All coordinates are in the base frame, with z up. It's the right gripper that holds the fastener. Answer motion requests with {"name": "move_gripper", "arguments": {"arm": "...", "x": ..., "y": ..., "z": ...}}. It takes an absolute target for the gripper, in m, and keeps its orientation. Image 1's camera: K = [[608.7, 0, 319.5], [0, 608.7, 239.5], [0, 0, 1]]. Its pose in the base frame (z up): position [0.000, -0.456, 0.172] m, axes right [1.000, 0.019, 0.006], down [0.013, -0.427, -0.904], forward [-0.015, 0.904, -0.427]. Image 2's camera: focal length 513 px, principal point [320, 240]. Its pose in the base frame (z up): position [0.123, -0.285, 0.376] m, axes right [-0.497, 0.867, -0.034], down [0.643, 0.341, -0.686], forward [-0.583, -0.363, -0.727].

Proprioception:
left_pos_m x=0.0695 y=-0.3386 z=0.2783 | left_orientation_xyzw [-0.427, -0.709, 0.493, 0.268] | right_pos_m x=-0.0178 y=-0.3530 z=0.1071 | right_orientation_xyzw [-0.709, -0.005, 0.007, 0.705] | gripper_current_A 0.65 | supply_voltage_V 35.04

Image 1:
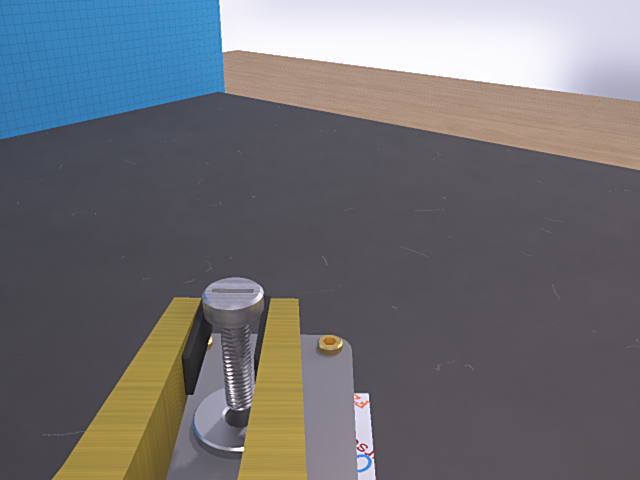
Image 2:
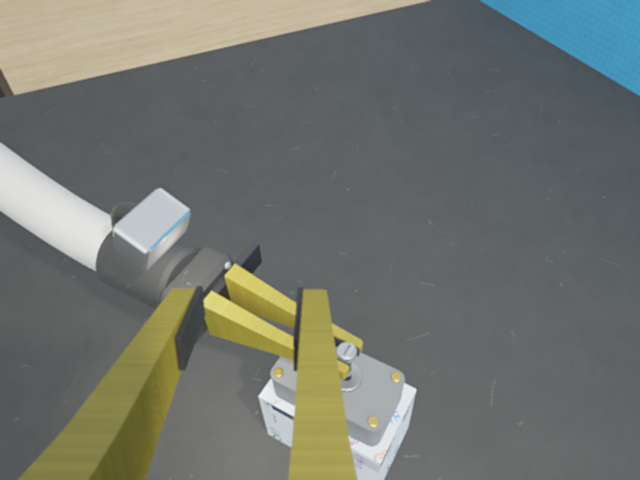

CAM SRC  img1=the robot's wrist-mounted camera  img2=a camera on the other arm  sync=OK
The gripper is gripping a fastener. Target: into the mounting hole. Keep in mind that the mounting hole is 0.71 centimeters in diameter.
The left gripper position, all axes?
x=0.0695 y=-0.3386 z=0.2783
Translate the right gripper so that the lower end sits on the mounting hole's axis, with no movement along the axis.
{"name": "move_gripper", "arguments": {"arm": "right", "x": -0.0177, "y": -0.3533, "z": 0.1071}}
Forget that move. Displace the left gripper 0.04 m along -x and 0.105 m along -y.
{"name": "move_gripper", "arguments": {"arm": "left", "x": 0.0295, "y": -0.4436, "z": 0.2783}}
